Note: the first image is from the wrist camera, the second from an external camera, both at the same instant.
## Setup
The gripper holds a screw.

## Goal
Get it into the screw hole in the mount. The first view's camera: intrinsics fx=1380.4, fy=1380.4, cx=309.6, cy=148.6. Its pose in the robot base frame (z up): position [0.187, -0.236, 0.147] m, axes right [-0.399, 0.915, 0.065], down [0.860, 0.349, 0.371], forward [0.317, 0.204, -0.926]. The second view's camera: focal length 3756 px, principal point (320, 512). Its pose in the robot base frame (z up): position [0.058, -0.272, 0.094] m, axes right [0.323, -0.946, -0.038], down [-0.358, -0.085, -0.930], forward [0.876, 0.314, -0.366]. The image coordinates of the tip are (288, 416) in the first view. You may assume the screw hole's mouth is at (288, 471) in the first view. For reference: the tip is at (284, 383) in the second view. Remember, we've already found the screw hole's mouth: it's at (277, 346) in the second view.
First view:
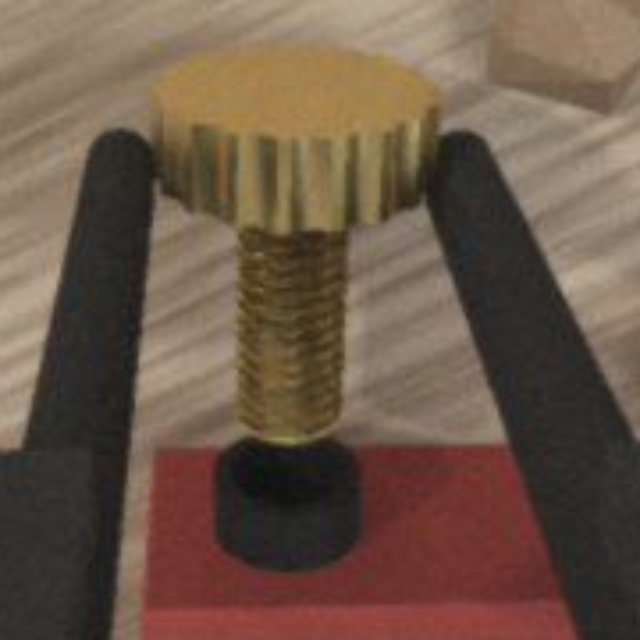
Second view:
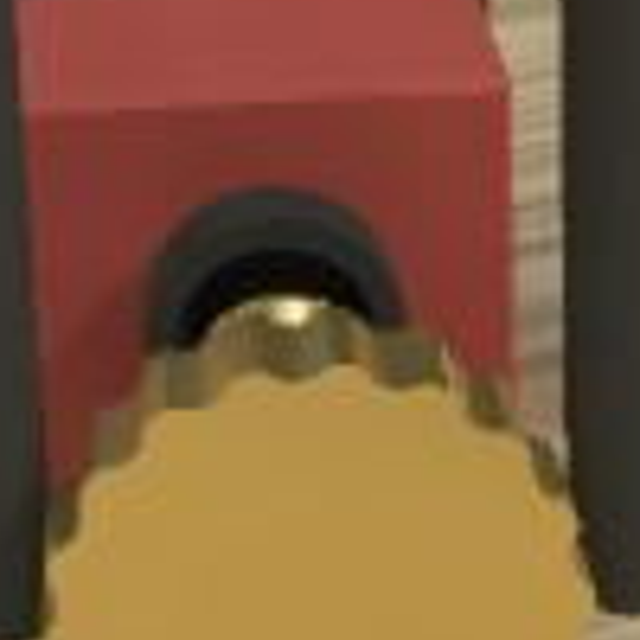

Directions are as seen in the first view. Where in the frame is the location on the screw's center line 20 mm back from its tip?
(292, 252)
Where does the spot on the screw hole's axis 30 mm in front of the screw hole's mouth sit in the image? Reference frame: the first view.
(294, 227)
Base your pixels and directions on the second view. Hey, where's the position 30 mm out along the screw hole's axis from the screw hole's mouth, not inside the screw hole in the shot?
(301, 520)
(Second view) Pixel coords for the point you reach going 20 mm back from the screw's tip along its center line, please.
(301, 501)
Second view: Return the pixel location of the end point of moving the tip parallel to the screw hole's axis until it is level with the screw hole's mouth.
(279, 345)
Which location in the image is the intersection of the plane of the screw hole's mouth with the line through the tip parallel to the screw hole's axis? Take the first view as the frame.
(287, 471)
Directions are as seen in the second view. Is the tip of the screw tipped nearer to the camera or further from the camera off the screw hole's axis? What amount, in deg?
0°
